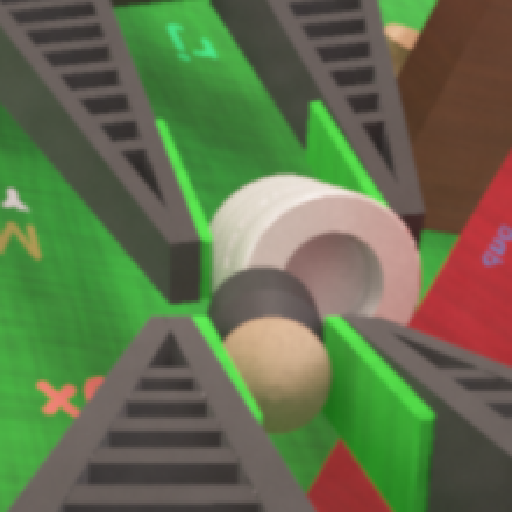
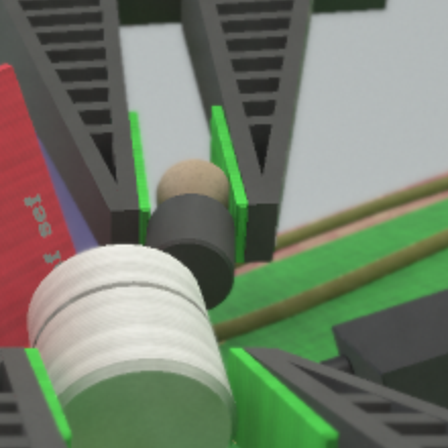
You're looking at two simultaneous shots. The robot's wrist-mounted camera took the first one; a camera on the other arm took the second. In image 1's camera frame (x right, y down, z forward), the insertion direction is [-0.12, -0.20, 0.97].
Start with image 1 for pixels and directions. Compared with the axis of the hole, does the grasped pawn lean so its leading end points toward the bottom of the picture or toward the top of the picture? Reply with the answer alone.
Up
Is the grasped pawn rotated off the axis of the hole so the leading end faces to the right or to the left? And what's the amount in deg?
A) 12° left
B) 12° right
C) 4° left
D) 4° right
B
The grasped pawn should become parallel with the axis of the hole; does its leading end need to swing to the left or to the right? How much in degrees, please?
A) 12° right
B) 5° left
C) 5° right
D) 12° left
D
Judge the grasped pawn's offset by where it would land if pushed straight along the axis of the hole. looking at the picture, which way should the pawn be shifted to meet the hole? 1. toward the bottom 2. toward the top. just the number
2
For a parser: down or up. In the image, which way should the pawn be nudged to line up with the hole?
up
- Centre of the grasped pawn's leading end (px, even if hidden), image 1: (261, 319)
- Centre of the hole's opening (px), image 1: (332, 285)
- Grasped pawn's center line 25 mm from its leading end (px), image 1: (272, 379)
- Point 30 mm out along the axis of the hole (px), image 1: (422, 334)
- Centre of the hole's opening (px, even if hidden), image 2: (114, 314)
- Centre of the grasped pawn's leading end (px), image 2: (187, 279)
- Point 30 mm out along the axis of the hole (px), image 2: (89, 196)
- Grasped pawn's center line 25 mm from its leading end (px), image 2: (193, 191)
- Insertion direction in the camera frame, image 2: [0.02, 0.65, -0.76]
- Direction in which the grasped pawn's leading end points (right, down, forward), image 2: [-0.19, 0.62, -0.76]
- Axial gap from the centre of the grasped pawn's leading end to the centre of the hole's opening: 9.6 mm
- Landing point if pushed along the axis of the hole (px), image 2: (199, 320)
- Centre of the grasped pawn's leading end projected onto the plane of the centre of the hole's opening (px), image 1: (241, 304)
